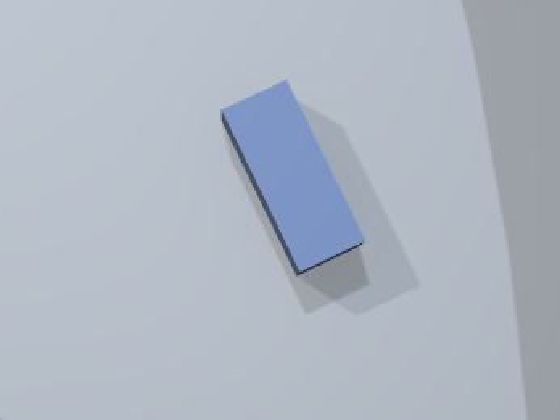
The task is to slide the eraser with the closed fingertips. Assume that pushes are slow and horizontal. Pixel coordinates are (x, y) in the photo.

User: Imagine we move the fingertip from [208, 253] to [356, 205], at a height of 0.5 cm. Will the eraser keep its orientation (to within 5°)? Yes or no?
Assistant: No
